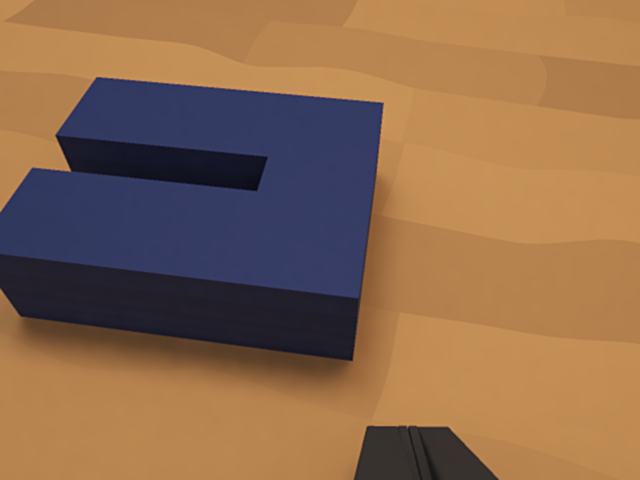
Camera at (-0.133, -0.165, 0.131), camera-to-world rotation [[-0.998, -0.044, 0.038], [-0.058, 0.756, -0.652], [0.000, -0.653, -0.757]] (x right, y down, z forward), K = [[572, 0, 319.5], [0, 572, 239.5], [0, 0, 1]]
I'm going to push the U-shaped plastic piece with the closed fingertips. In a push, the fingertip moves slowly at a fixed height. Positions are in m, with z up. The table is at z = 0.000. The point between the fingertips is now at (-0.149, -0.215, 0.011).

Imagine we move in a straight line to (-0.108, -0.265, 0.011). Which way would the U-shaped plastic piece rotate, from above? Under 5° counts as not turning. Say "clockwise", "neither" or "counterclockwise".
counterclockwise

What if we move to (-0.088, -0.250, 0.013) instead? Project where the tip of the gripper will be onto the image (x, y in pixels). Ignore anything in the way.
(163, 281)

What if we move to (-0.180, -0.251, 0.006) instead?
(520, 310)
